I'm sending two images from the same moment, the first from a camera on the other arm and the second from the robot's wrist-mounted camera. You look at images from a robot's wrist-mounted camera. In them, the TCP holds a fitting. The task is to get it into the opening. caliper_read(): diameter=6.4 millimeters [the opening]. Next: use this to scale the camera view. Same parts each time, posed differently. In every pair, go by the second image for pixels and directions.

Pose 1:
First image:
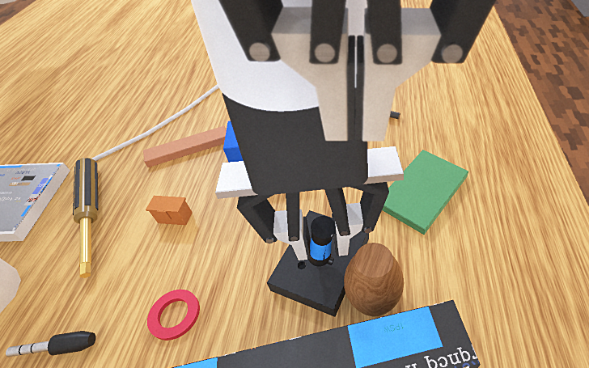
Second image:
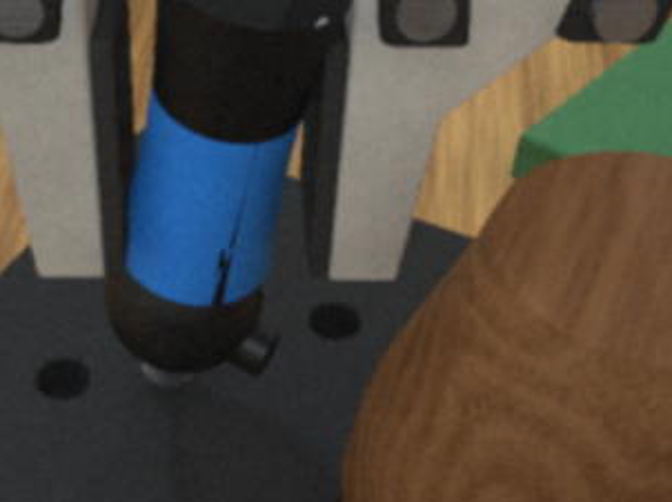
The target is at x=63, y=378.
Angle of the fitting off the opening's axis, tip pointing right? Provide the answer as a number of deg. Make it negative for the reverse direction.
-8
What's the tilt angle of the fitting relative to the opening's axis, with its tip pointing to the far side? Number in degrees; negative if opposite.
+7
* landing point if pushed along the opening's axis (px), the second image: x=168, y=375
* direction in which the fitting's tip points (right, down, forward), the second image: [-0.16, 0.59, 0.79]

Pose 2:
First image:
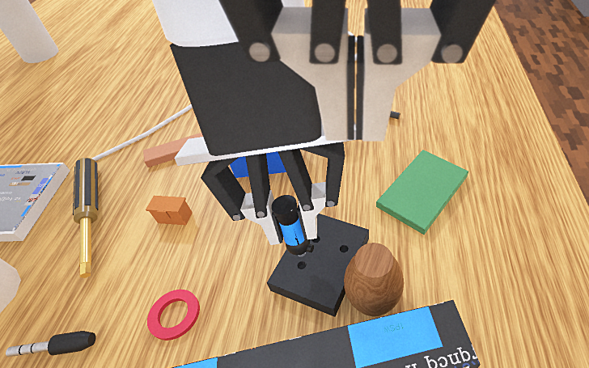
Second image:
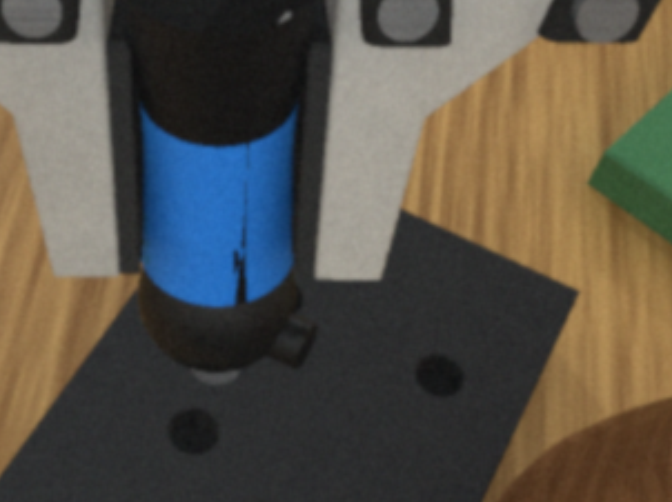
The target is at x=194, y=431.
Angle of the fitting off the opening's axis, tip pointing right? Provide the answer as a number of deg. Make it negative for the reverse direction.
+4
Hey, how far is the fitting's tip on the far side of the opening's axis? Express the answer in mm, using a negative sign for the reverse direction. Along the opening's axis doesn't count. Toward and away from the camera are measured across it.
+2.2
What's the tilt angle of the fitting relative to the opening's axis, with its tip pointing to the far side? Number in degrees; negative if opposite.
-4
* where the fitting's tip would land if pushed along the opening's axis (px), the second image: x=208, y=417
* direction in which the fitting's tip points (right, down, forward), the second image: [0.00, 0.58, 0.82]
